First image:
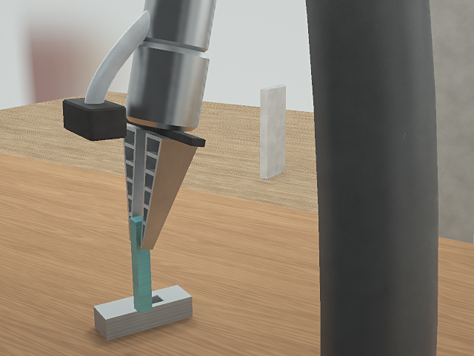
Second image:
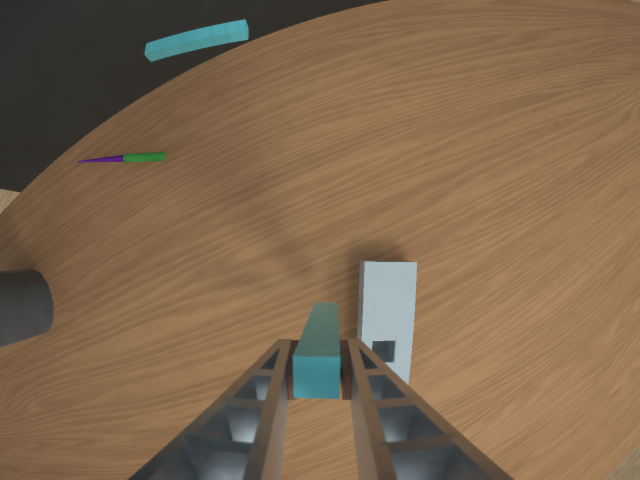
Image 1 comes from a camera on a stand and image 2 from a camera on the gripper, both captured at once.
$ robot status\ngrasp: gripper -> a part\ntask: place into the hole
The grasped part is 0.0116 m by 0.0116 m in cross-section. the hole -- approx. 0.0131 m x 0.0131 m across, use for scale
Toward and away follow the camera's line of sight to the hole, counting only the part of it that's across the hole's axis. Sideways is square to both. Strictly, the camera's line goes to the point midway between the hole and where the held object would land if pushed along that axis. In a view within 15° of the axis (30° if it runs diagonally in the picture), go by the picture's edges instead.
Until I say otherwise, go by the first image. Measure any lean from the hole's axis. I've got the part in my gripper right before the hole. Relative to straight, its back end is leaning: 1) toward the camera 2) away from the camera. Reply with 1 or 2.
1
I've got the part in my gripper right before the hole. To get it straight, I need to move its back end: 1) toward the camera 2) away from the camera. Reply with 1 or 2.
2
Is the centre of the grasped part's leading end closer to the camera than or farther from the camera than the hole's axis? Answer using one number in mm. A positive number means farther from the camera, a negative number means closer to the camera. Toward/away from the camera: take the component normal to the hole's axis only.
-40.4
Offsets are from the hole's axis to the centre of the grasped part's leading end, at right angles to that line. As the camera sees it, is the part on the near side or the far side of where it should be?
the near side
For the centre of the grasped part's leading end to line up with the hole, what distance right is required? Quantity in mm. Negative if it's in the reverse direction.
+9.7
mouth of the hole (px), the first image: (154, 299)
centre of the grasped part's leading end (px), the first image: (143, 308)
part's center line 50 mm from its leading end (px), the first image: (140, 254)
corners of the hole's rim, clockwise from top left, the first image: (144, 298), (157, 295), (163, 300), (150, 304)
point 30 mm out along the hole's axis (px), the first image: (152, 269)
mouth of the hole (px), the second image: (383, 351)
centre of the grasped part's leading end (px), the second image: (325, 313)
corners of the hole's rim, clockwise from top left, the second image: (372, 341), (395, 340), (393, 362), (371, 362)
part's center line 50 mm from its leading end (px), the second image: (321, 342)
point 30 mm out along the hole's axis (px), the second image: (395, 372)
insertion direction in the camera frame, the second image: [0.01, 0.03, 1.00]
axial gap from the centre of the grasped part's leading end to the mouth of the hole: 11.5 mm
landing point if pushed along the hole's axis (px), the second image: (325, 309)
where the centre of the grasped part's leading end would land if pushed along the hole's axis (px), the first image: (143, 321)
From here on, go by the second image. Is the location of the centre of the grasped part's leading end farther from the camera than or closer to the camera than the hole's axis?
closer
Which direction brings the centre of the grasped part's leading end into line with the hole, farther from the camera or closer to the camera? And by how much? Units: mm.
farther, 35.9 mm
